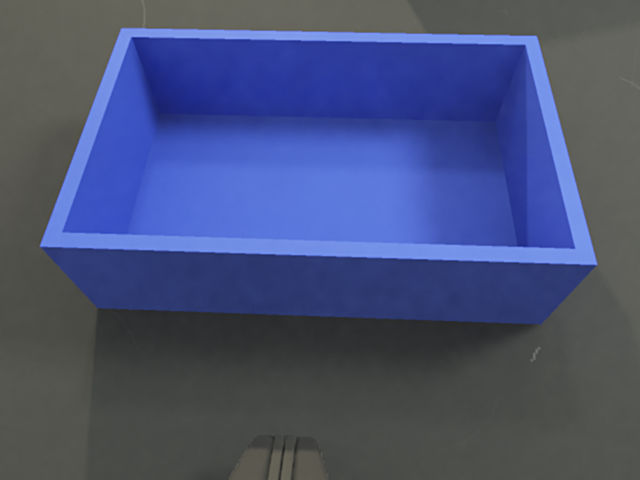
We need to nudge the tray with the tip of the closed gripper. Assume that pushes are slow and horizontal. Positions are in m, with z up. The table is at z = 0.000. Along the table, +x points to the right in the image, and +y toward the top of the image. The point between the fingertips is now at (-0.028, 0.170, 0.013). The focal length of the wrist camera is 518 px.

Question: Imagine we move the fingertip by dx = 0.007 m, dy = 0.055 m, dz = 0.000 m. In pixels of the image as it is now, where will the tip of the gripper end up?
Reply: (315, 238)

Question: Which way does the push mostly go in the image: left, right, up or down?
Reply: up

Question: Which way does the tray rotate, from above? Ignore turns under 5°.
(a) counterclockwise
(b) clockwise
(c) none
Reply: c
